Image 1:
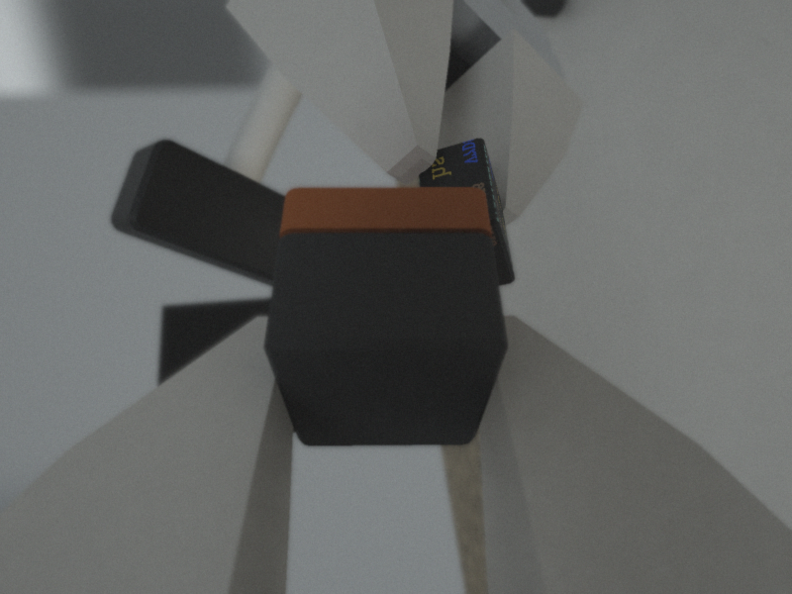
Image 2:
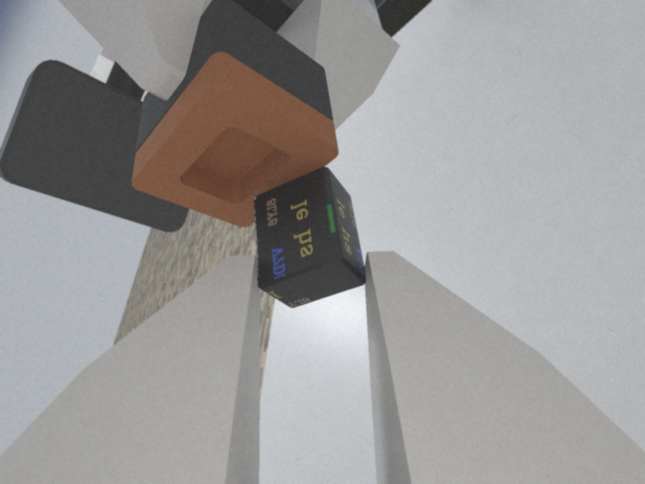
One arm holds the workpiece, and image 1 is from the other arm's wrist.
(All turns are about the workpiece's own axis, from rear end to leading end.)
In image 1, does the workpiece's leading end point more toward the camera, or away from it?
toward
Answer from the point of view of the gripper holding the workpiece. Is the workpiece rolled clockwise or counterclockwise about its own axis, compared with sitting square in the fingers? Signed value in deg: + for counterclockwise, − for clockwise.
27
